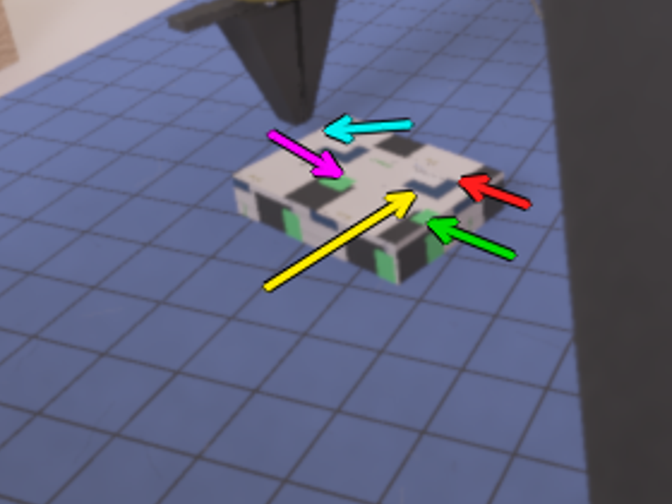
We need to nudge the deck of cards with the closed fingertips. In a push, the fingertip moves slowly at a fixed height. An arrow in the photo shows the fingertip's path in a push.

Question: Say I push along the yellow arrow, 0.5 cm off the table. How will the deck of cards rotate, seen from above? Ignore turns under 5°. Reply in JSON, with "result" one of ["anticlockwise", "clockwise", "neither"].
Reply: {"result": "anticlockwise"}
